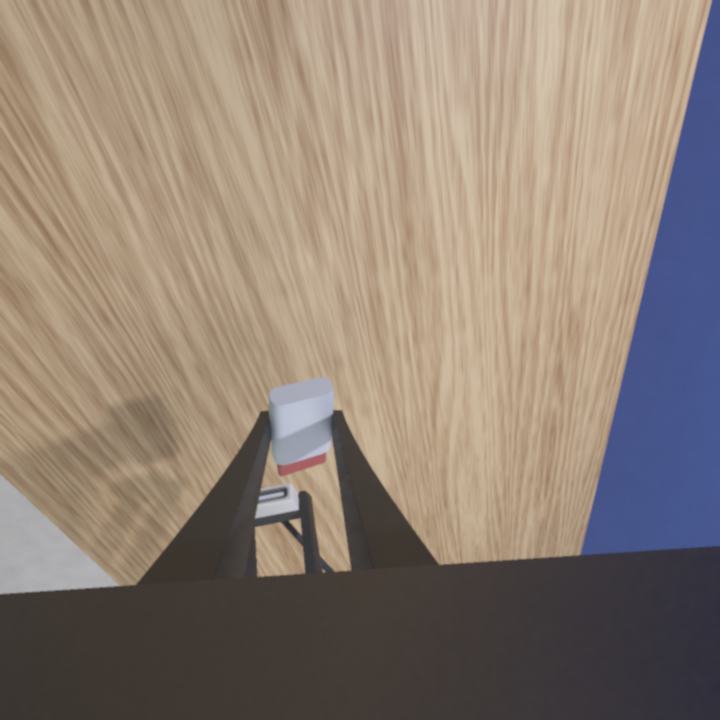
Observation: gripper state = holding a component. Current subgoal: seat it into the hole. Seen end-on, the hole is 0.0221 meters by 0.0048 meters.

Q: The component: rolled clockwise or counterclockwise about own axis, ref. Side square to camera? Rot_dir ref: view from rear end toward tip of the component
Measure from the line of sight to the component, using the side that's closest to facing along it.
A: counterclockwise
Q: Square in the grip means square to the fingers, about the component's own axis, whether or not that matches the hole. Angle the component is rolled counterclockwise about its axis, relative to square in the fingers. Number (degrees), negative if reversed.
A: 19
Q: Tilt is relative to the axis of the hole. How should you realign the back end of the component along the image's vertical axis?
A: Tilt it down
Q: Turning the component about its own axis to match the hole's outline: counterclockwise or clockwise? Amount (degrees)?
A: clockwise, 17 deg
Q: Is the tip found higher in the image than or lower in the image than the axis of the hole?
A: higher
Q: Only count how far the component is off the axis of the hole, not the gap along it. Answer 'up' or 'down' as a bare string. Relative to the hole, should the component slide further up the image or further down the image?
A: down
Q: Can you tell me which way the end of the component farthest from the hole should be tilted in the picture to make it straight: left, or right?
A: Left
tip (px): [302, 466]
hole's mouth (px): [263, 496]
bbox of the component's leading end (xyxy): [277, 455, 325, 476]
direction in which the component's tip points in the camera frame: [-0.09, 0.77, 0.63]
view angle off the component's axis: 35 deg
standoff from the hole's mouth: 8.6 mm
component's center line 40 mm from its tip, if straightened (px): [275, 418]
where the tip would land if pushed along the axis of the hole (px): [306, 474]
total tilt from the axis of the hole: 16 deg
